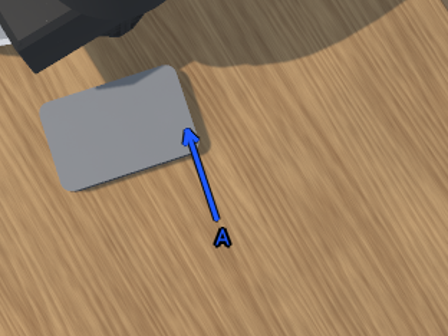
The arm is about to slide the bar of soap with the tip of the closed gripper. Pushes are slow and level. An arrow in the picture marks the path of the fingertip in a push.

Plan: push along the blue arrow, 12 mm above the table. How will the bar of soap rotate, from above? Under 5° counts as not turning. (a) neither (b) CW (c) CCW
c
